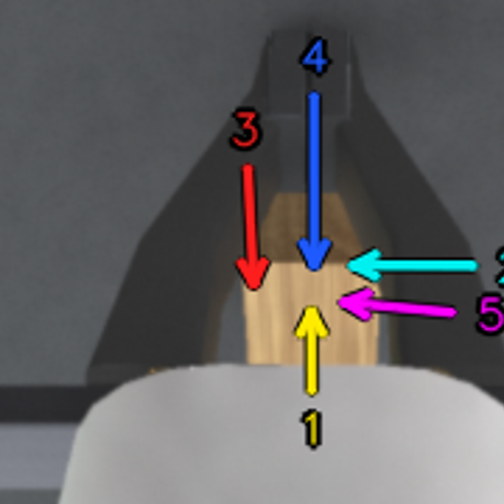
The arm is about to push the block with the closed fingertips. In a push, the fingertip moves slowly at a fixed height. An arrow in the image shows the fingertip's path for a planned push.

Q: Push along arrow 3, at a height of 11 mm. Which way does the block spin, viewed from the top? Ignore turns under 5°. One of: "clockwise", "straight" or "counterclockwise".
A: counterclockwise
